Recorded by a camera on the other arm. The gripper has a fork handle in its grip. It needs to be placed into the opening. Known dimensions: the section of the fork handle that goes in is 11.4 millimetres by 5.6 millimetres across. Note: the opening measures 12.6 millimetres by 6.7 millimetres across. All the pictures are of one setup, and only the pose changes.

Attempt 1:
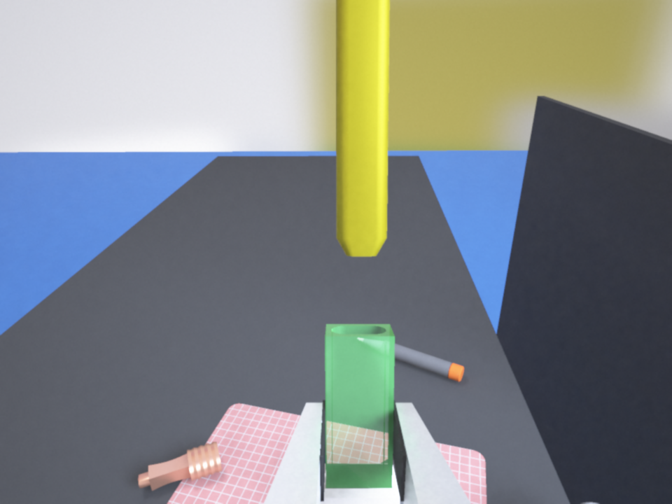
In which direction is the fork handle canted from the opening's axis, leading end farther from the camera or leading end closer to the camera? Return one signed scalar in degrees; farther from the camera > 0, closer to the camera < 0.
0
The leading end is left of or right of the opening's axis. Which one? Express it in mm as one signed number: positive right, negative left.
0.5
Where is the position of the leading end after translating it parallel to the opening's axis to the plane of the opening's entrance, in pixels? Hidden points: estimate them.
(360, 329)

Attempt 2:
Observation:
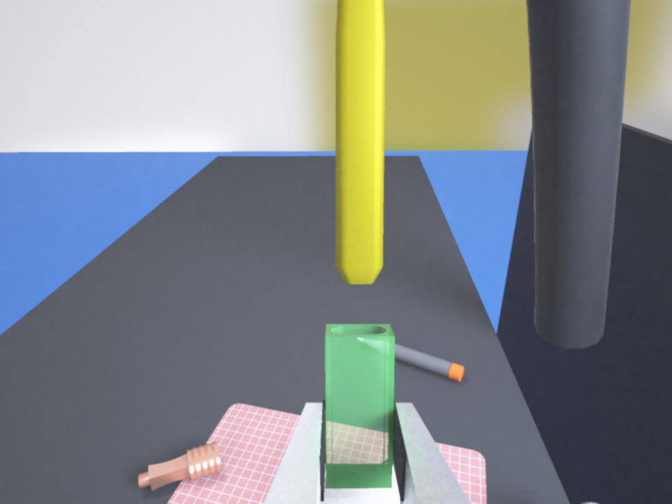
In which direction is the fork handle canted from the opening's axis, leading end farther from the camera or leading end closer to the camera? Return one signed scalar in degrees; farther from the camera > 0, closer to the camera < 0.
0
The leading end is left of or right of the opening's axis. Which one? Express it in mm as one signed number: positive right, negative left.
0.0
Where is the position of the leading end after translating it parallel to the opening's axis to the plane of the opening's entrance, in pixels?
(358, 321)
